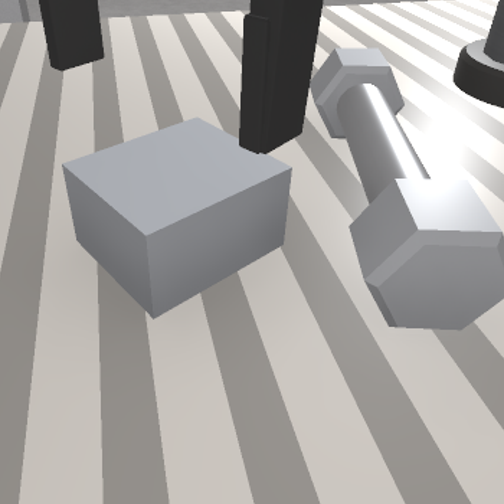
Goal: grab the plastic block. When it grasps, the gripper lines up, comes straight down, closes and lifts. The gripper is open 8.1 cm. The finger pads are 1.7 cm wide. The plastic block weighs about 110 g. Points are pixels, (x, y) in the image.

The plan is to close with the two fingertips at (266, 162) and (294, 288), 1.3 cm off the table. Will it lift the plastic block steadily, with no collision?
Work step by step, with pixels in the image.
Way in: clear.
The fingers overlap it by 2.3 cm from their tips.
They meet a corner or a slope.
That's too steep for friction to hold.
Answer: No
